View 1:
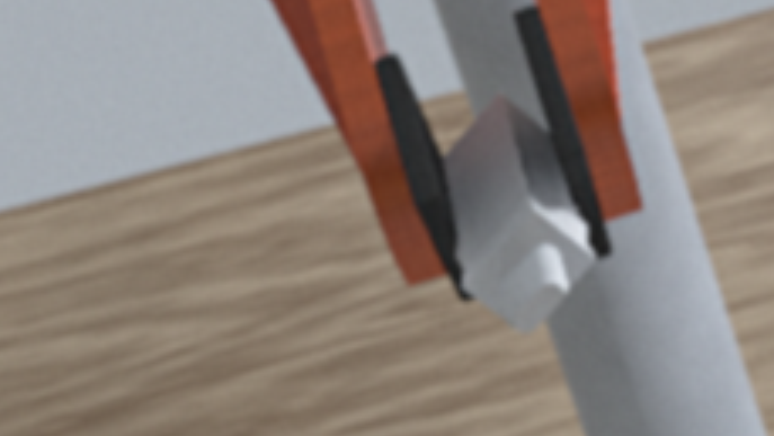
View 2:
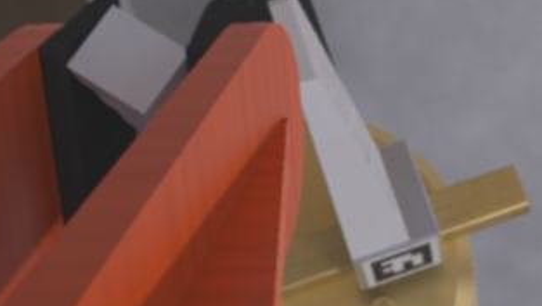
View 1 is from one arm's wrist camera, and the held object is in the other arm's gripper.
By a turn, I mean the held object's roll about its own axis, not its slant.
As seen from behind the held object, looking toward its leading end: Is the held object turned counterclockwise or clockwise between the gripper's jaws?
Clockwise
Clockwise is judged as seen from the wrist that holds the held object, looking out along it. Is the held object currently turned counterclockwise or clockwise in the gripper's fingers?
Clockwise
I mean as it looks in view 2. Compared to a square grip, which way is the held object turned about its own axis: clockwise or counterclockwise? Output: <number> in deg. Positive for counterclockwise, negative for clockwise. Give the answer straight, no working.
-31
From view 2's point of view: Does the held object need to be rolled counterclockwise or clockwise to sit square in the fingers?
Counterclockwise
